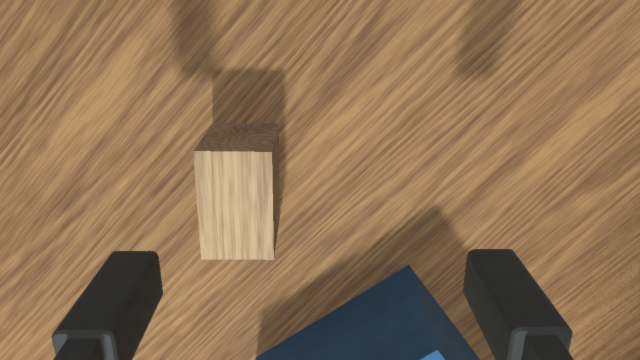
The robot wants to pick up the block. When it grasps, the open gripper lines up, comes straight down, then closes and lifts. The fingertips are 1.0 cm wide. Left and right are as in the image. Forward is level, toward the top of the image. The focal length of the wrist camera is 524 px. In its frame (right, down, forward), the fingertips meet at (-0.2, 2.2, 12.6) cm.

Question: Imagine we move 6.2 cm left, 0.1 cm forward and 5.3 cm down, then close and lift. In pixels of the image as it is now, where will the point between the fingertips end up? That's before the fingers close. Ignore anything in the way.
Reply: (128, 189)

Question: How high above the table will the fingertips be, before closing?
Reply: 1.7 cm

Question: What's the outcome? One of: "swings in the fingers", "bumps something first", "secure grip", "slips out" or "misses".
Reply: bumps something first
